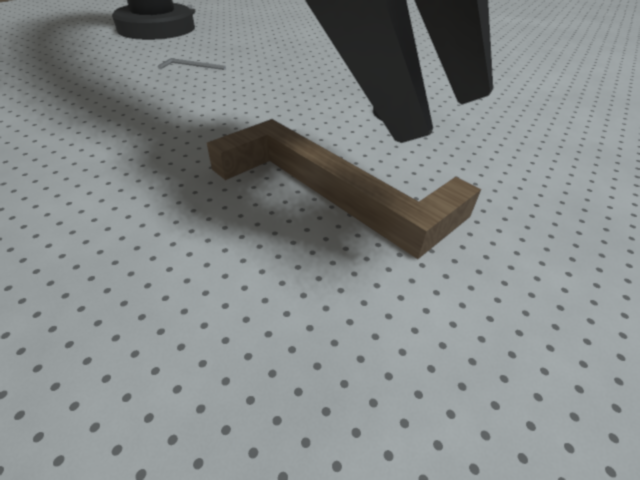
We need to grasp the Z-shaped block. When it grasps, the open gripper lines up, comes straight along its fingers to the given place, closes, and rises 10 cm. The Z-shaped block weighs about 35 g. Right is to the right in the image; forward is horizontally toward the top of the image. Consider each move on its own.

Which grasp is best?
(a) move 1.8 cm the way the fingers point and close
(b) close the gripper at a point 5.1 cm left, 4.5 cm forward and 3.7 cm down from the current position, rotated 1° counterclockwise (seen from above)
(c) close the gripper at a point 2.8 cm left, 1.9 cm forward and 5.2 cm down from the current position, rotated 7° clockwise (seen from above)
(c)
